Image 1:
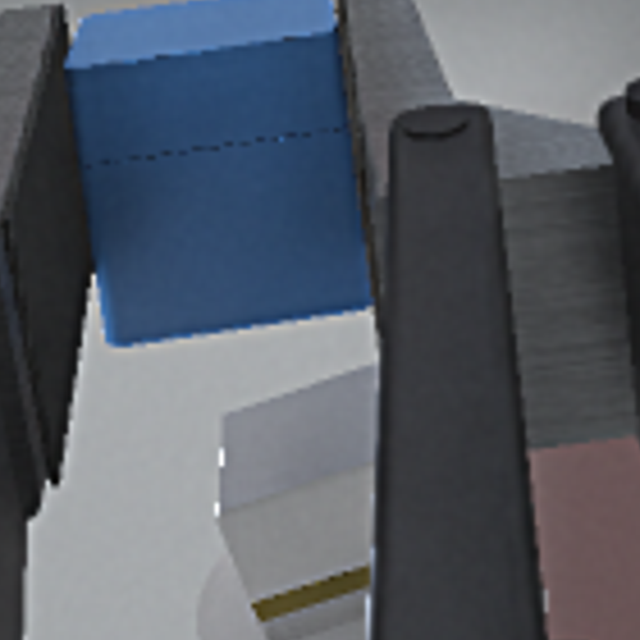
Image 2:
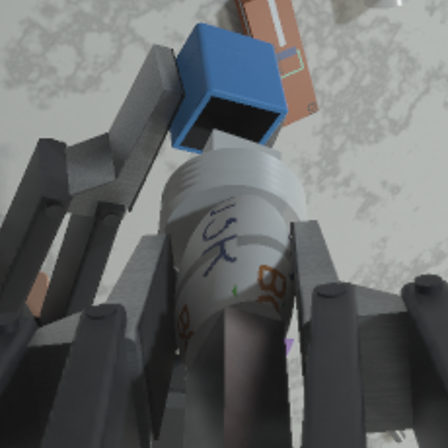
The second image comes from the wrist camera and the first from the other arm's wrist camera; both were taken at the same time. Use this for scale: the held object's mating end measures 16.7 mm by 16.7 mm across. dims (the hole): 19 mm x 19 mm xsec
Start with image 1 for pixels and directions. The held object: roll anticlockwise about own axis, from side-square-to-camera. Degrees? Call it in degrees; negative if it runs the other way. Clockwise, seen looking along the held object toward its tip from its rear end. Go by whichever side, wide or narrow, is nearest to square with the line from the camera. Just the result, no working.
11
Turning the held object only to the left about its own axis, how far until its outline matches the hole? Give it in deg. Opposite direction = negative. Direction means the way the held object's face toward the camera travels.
-3
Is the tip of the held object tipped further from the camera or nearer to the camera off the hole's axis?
nearer
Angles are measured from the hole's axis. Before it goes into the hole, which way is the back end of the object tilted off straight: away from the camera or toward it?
The back end is tilted 9° away from the camera.
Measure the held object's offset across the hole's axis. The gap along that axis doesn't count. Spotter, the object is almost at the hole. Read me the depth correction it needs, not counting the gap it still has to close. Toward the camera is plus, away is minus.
+4.2 mm
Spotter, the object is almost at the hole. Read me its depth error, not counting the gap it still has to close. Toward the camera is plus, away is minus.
-4.2 mm
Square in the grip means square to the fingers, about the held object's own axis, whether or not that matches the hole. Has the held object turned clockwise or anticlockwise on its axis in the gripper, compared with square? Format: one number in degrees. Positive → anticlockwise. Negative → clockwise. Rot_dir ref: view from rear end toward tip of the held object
-28
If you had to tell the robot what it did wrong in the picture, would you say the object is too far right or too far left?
I'd say it's too far right.
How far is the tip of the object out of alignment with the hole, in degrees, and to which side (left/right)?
13 degrees, left
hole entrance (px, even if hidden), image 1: (241, 286)
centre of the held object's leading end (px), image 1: (302, 434)
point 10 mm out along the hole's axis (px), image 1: (256, 394)
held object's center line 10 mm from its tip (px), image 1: (338, 522)
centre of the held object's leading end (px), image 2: (233, 165)
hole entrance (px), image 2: (229, 129)
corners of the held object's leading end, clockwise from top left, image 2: (214, 129), (278, 150), (251, 199), (189, 180)
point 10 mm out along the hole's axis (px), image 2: (234, 160)
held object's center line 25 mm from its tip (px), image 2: (234, 237)
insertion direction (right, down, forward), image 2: [-0.18, -0.76, 0.63]
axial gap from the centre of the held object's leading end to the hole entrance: 16.1 mm
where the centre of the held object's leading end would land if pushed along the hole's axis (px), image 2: (225, 115)
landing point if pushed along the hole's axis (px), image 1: (278, 265)
